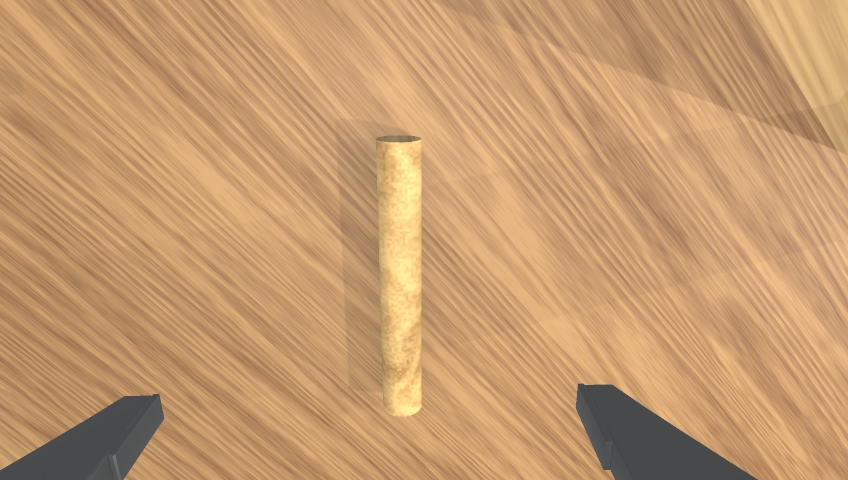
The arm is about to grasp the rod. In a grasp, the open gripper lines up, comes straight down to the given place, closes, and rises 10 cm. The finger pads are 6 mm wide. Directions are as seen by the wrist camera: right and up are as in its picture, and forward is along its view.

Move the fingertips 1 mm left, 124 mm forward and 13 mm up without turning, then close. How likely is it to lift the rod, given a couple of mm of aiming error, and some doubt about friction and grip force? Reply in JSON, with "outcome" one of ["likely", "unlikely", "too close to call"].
{"outcome": "likely"}

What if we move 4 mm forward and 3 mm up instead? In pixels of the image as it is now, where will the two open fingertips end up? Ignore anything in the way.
[170, 387] and [571, 378]

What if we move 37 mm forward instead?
[229, 363] and [537, 356]

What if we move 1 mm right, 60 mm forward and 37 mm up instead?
[258, 226] and [524, 221]

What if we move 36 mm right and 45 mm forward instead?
[368, 356] and [659, 349]

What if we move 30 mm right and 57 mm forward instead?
[353, 348] and [624, 342]

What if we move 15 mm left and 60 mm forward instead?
[207, 346] and [474, 340]
